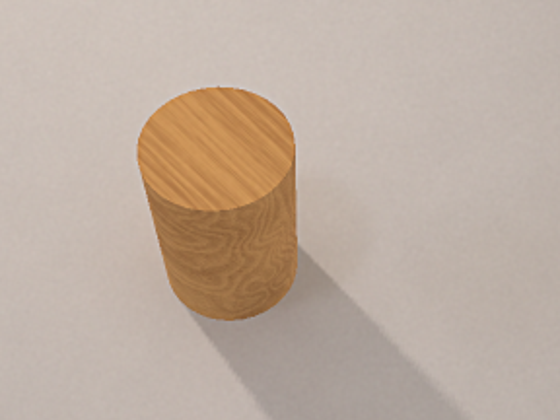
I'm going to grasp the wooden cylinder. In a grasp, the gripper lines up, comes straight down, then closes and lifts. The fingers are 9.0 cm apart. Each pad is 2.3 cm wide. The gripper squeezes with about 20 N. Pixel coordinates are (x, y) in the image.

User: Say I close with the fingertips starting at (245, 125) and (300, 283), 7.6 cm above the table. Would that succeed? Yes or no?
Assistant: No
